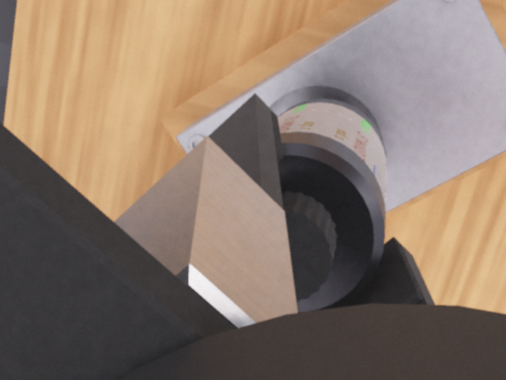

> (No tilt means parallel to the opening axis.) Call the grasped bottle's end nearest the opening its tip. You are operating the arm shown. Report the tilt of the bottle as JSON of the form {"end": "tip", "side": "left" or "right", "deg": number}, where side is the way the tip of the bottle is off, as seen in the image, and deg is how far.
{"end": "tip", "side": "right", "deg": 3}

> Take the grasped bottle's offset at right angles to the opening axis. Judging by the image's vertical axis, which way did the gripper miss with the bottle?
Up

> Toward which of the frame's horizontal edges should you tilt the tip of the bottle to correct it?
Toward the top edge

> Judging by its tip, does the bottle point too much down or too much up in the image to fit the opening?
down

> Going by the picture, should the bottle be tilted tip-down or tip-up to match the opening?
tip-up

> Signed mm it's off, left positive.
-2 mm

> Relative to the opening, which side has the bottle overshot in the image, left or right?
Right
